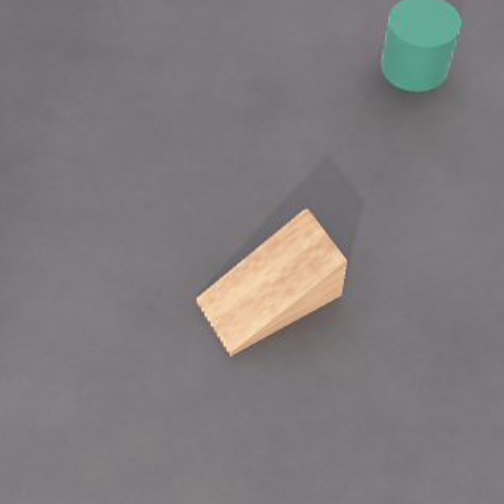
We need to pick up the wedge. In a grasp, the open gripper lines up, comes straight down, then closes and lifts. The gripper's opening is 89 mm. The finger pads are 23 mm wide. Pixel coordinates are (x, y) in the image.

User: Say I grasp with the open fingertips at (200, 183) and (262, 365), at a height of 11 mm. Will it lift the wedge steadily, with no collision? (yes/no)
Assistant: yes
